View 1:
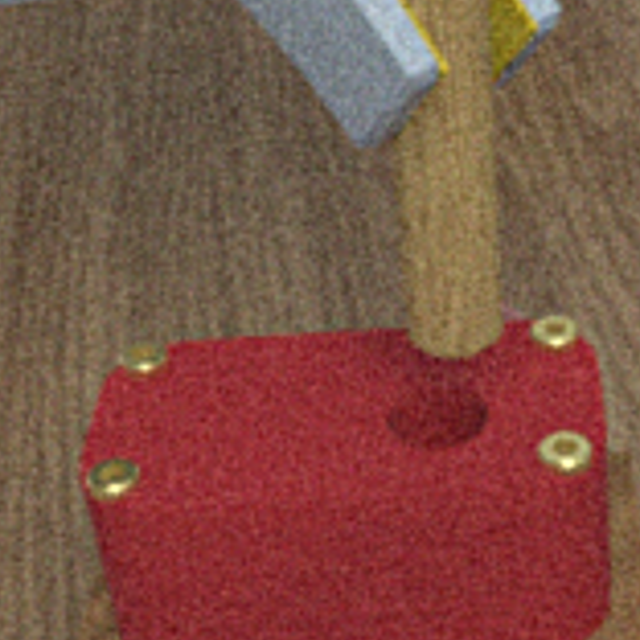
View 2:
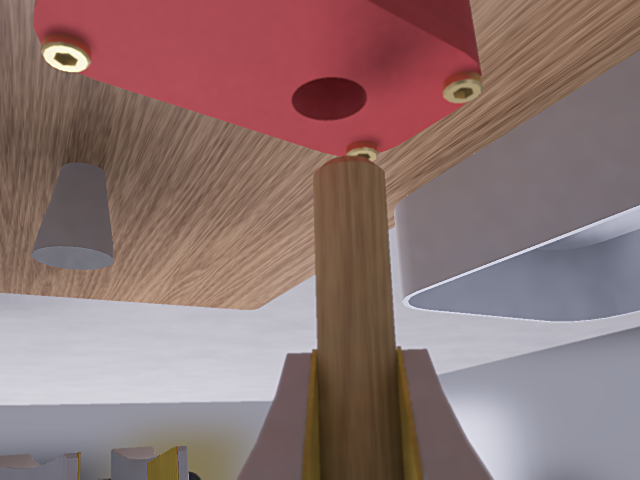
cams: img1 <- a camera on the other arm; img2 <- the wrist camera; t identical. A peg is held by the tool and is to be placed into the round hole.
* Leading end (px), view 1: [455, 338]
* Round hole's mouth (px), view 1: [437, 417]
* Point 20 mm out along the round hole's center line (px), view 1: [424, 285]
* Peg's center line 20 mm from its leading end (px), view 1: [446, 202]
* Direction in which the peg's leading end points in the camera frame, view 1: [0.07, 0.80, 0.60]
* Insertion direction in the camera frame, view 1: [0.09, 0.82, 0.56]
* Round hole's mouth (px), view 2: [329, 100]
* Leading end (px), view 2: [348, 165]
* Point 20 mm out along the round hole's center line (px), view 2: [334, 206]
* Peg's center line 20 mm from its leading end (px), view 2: [353, 281]
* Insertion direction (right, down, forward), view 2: [-0.04, -0.94, 0.34]
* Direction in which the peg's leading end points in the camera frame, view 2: [-0.03, -0.96, 0.29]
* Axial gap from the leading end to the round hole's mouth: 1.19 cm
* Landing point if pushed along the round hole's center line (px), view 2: [344, 105]
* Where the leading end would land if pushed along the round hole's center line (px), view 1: [462, 415]
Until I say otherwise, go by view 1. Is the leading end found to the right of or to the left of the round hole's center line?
Right
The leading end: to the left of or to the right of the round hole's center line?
Right
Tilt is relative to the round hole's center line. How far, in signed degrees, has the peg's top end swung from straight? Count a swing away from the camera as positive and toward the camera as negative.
-2.8°
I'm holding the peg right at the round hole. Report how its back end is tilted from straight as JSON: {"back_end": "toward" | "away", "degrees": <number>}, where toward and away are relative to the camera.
{"back_end": "toward", "degrees": 2.8}
